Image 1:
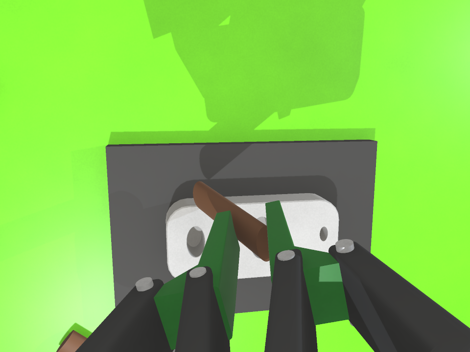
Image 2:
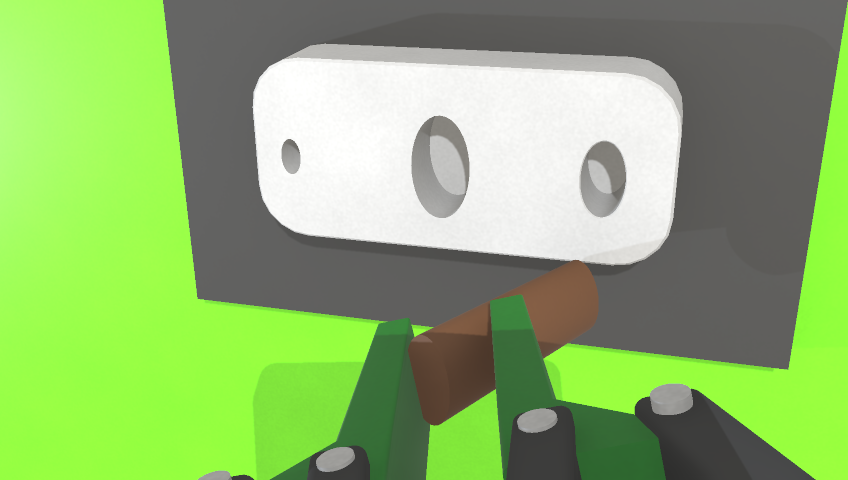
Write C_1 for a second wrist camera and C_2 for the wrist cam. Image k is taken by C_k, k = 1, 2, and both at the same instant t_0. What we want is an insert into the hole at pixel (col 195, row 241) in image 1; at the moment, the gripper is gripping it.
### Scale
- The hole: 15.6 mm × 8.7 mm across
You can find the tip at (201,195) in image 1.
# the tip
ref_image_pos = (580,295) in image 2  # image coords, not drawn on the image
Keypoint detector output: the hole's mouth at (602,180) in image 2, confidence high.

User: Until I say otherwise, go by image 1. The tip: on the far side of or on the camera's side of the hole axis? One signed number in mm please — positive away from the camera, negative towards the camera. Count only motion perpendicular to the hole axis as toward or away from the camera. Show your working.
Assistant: Image 1: tip at (201,195), hole at (195,241)
Image 2: tip at (580,295), hole at (602,180)
Let g be the gap along the axis, d the offset away from image 1's camera, and s the offset to the right in image 1
s ≈ 9.1 mm
In image 1 it looks -20.0 mm out along the axis: 0.34 g + 0.94 d - 0.06 s = -20.0
In image 2 it looks 23.4 mm out along the axis: 0.33 g - 0.83 d + 0.44 s = 23.4
Solving: g = 3.5 mm, d = -22.0 mm
Answer: -22.0
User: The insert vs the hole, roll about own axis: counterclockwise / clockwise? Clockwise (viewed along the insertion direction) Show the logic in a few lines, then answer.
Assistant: Across its tip, its midline runs from (193,198) to (208,192)
Matched to the hole, that would run from (193,196) to (208,194)
So it's rolled about 14° counterclockwise
Answer: Counterclockwise
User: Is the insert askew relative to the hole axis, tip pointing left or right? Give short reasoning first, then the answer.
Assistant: Tip at (201,195)
50 mm back along its center line: (260,239)
If it were straight, that would be at (215,228)
The difference has a component of 40.5 px right
At about 2.81 px/mm, that's 40.5 / 2.81 = 14.4 mm
Its back end leans asin(14.4 / 50) = 17° that way, so its tip points left
Answer: Left
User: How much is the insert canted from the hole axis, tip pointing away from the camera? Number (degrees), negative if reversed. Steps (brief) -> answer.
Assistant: Tip at (201,195)
50 mm back along its center line: (260,239)
If it were straight, that would be at (215,228)
The difference has a component of 28.9 px away from the camera
At about 2.66 px/mm, that's 28.9 / 2.66 = 10.9 mm
Its back end leans asin(10.9 / 50) = 13° that way, so its tip points towards the camera
Answer: -13
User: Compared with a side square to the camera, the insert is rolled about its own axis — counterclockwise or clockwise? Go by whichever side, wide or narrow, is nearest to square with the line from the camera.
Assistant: Clockwise
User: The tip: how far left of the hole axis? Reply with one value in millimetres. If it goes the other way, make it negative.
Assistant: -9.1
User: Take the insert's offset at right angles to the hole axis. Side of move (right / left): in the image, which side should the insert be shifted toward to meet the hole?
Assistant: Left
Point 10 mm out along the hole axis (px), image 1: (197,249)
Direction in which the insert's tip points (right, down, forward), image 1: [-0.50, -0.28, 0.82]
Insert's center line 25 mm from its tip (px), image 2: (519,329)
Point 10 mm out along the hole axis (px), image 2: (597,197)
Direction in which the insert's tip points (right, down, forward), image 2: [0.57, -0.20, 0.79]
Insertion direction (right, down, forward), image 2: [0.27, -0.37, 0.89]
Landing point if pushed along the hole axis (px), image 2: (582,288)
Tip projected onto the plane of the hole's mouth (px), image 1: (200,194)
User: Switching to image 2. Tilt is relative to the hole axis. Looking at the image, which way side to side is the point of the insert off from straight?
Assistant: Right
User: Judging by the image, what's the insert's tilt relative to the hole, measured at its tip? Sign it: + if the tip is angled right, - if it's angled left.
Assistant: 21°
